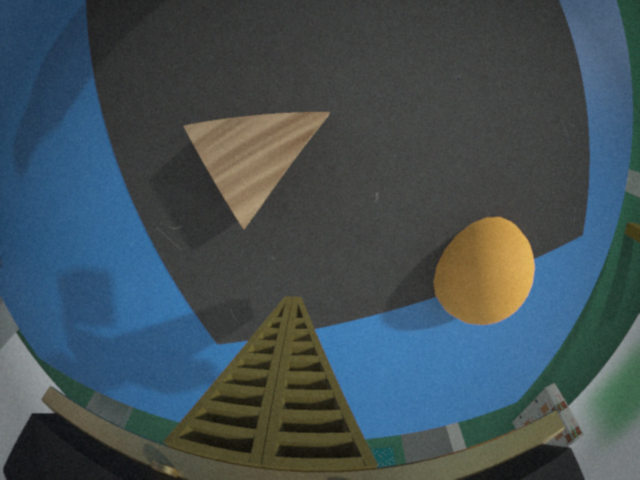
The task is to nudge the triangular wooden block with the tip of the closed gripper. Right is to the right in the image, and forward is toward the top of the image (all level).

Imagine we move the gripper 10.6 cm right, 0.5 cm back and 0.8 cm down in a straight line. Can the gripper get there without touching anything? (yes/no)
no
